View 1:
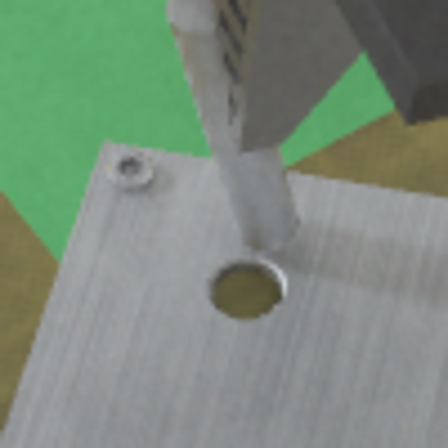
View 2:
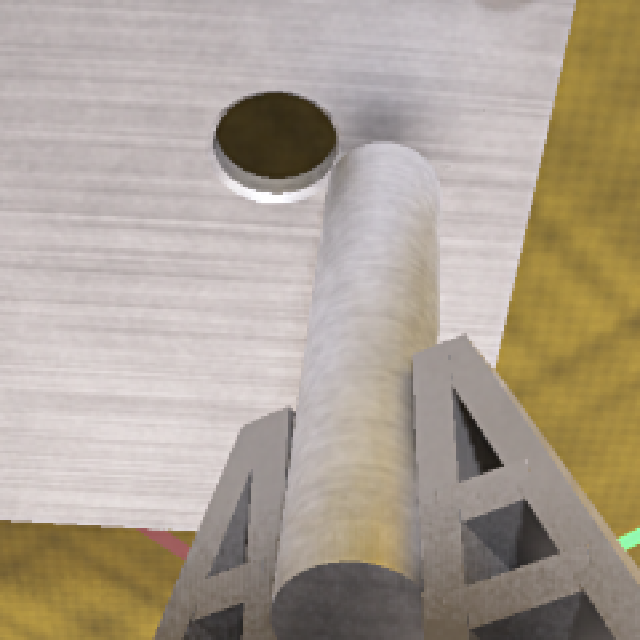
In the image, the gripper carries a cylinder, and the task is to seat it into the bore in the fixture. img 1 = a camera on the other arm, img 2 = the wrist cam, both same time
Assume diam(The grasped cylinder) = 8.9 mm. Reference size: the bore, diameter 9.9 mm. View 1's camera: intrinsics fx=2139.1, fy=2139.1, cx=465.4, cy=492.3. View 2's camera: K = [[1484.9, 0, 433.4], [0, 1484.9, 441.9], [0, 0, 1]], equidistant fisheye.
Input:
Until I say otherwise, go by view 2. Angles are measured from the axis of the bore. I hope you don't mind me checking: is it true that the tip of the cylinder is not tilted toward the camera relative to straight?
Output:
Yes
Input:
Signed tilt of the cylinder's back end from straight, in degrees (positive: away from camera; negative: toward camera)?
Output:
-7°
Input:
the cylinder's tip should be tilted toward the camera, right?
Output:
yes
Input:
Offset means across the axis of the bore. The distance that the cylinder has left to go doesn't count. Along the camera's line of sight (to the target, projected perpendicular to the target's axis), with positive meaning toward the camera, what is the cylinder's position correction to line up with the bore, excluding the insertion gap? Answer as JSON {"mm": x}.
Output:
{"mm": 1.7}
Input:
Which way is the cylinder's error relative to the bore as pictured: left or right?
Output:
Right
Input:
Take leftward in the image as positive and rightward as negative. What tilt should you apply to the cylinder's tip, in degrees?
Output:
4°
